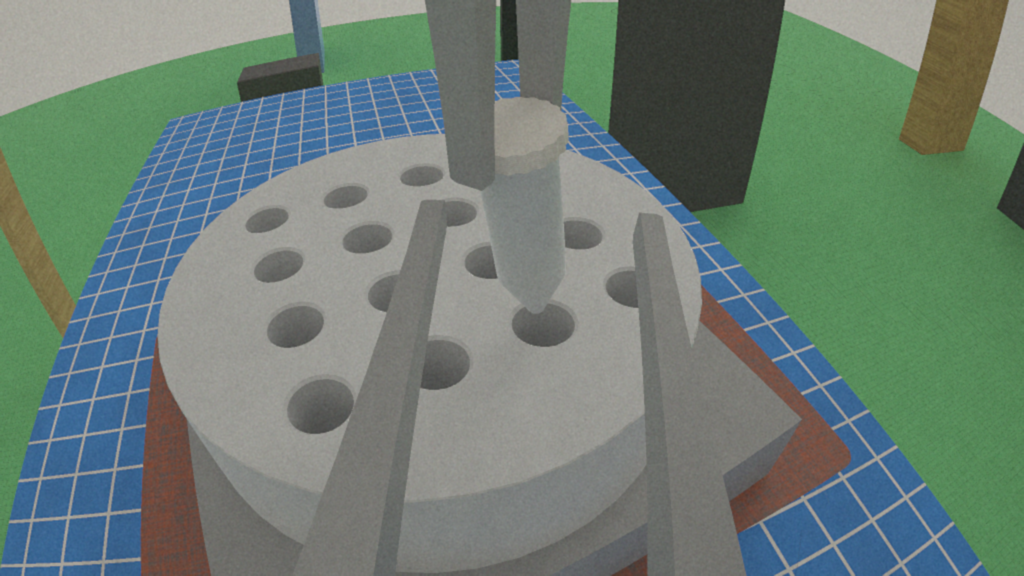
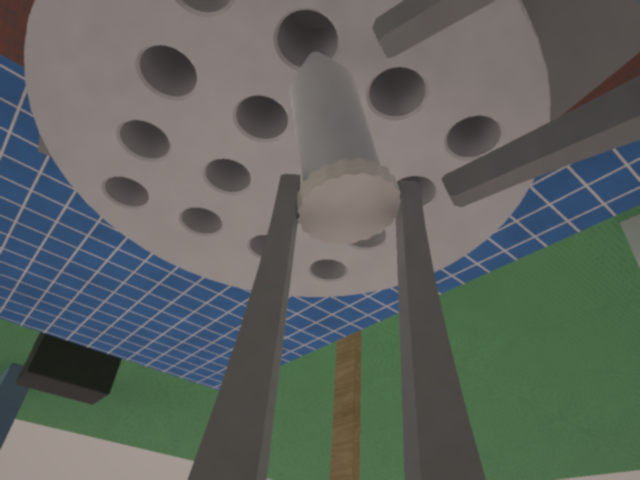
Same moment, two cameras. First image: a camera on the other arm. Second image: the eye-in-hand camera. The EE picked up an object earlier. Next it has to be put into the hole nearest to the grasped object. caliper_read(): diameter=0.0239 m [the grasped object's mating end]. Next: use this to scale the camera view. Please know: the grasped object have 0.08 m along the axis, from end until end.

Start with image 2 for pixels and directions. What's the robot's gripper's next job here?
Swing the object's rear end 11° left, pivoting on its tip. Move the object 4 mm left and 1 mm closer to the camera. Then push it straight in.
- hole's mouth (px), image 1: [543, 321]
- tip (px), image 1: [536, 307]
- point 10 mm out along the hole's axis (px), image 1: [544, 302]
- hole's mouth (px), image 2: [307, 42]
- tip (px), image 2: [315, 58]
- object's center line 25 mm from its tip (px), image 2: [323, 97]
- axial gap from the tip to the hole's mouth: 10 mm
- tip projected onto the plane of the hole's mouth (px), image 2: [317, 45]
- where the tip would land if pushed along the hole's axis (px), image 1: [535, 326]
